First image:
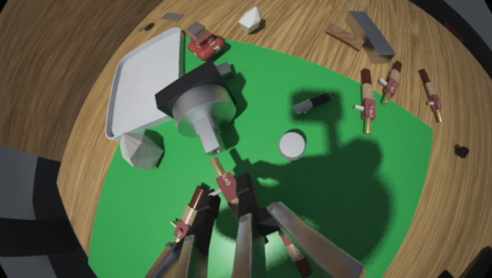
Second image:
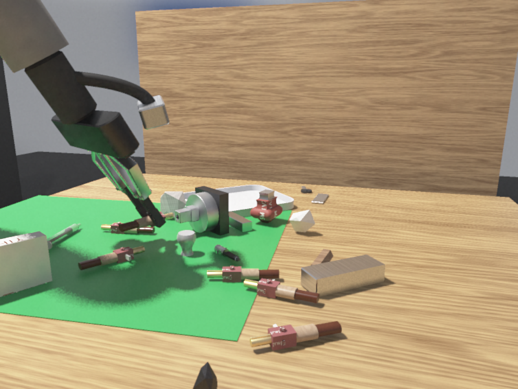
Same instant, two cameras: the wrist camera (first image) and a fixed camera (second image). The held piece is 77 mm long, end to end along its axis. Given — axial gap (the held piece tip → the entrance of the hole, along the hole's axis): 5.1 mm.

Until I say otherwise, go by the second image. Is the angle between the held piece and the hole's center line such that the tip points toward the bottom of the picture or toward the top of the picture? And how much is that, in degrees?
Up, 1°
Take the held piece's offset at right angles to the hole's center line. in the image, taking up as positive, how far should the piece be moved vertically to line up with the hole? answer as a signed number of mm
-4.1 mm
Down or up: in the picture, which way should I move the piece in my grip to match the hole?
down
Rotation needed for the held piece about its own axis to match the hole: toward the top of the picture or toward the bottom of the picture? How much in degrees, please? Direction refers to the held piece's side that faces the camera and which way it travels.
Hard to tell from this view: probably between 41° up and 2° up. I'd look again from closer, or from another side.
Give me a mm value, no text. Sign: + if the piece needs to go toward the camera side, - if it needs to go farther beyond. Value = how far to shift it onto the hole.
2.5
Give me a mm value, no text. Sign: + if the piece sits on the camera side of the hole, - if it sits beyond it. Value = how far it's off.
-2.5
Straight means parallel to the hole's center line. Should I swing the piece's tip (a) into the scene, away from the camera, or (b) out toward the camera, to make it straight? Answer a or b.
b
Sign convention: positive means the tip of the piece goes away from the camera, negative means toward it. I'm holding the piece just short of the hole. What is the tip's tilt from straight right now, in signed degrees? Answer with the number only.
5
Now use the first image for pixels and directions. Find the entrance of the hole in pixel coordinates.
[216, 151]
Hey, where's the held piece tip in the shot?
[213, 159]
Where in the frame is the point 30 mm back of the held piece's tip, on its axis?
[231, 192]
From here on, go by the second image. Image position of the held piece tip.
[172, 215]
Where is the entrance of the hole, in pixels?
[177, 217]
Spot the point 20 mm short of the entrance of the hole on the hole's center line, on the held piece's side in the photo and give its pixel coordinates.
[164, 220]
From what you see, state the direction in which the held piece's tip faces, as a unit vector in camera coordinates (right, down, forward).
[0.67, -0.17, 0.72]
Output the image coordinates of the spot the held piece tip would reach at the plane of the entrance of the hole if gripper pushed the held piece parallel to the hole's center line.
[175, 214]
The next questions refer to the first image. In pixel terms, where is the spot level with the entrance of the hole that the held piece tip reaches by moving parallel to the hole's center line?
[211, 153]
